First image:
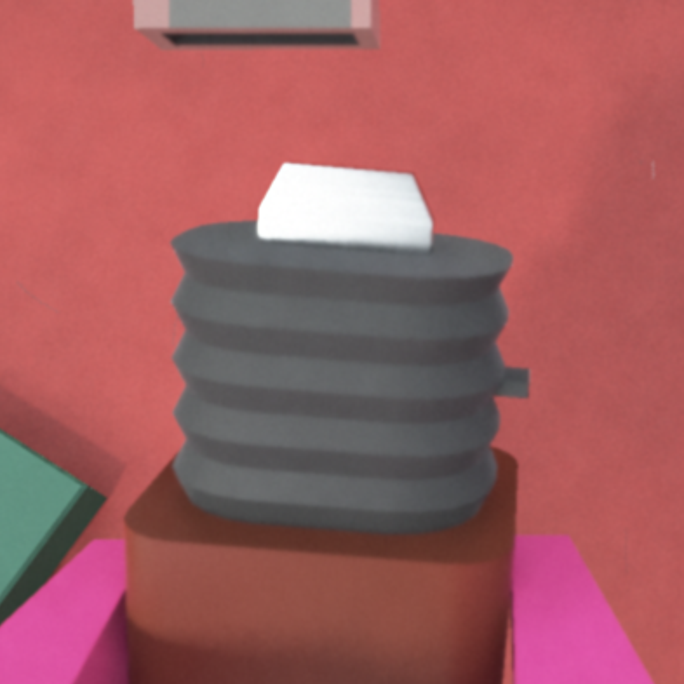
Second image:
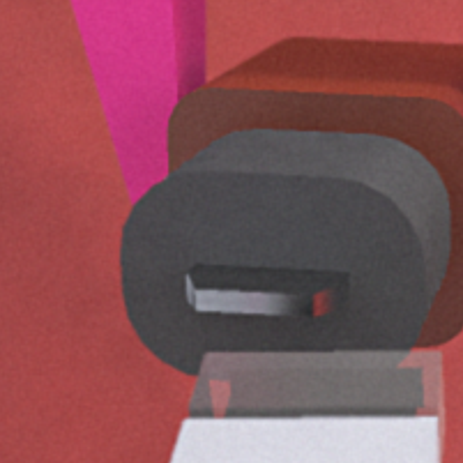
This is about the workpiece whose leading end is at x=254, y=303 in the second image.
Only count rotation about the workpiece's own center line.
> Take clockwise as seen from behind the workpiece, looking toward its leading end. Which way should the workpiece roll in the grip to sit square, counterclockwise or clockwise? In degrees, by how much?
2° clockwise
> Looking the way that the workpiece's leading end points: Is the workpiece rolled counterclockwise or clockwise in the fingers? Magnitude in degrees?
2° counterclockwise
